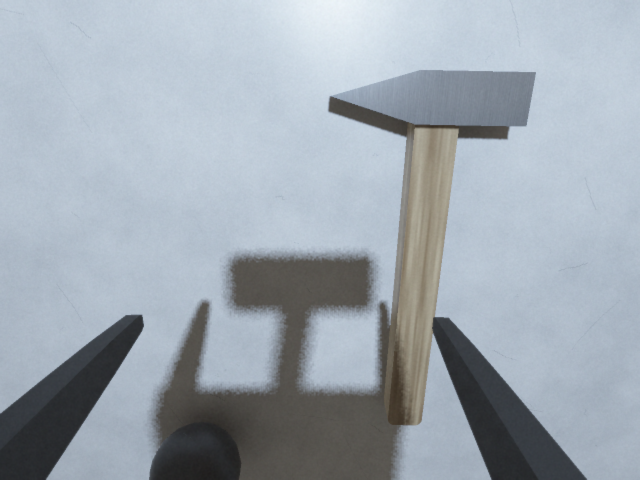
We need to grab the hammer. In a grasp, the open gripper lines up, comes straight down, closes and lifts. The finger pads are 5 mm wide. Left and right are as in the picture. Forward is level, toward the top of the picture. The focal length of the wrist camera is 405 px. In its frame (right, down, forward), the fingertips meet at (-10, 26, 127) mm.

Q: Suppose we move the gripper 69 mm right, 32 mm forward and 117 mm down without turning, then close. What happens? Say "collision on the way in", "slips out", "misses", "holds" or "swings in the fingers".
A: holds
